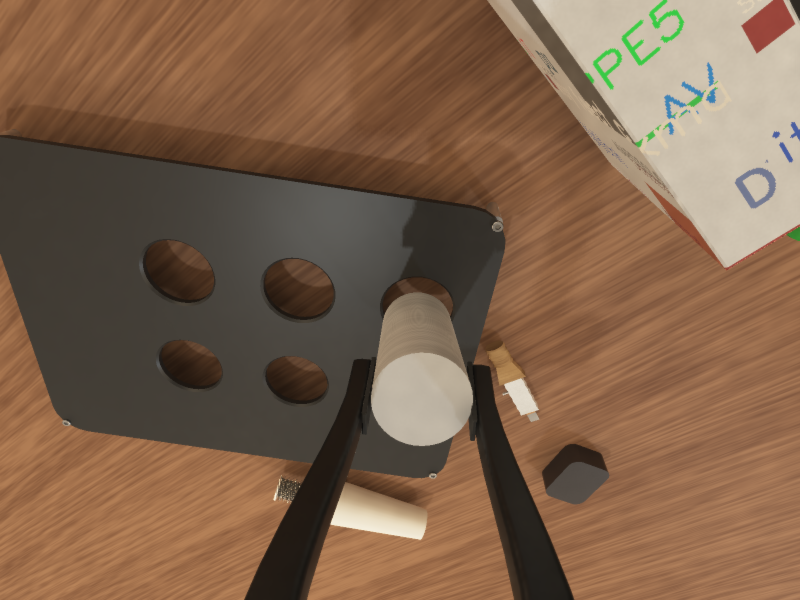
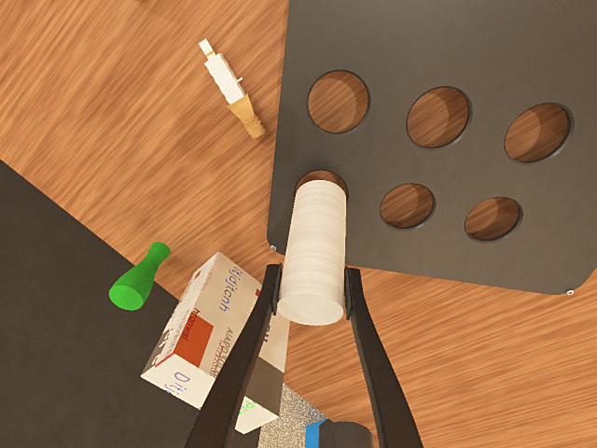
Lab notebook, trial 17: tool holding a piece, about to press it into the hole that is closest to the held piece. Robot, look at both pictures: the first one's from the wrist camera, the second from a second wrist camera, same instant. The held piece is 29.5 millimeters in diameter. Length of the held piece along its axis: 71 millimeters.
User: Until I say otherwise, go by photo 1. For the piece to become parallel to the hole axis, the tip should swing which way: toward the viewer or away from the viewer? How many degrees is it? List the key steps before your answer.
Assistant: Tip at (416, 325)
50 mm back along its center line: (420, 371)
If it were straight, that would be at (411, 408)
The difference has a component of 32.6 px toward the viewer
At about 2.23 px/mm, that's 32.6 / 2.23 = 14.6 mm
Its back end leans asin(14.6 / 50) = 17° that way, so its tip points away from the viewer
Answer: 17° toward
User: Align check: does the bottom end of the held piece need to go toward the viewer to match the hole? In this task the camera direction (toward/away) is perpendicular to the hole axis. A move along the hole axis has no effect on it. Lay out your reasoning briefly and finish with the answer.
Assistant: Photo 1: tip at (416, 325), hole at (417, 309)
Photo 2: tip at (320, 199), hole at (320, 195)
Let g be the gap along the axis, d the offset away from photo 1's camera, and s the offset to the right in photo 1
s ≈ 0.2 mm
In photo 1 it looks 6.9 mm out along the axis: 0.54 g + 0.84 d = 6.9
In photo 2 it looks 2.4 mm out along the axis: 0.45 g - 0.89 d - 0.05 s = 2.4
Solving: g = 9.5 mm, d = 2.1 mm
Answer: yes
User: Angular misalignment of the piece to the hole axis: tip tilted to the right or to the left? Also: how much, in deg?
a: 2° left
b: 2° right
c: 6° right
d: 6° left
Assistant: a
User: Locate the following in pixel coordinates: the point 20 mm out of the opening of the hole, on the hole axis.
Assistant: (415, 335)
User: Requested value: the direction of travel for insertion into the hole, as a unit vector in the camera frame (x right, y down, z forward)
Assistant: [0.07, -0.52, 0.85]
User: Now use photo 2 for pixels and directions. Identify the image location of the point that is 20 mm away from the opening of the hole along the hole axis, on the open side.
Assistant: (320, 211)
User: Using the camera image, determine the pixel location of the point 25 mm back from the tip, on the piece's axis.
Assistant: (317, 232)
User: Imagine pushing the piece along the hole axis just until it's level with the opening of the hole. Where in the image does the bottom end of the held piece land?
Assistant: (320, 192)
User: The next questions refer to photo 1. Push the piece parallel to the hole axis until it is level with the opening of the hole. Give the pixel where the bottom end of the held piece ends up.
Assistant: (417, 313)
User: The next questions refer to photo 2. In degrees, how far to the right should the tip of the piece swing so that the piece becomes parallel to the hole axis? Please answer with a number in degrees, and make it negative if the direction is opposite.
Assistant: -3
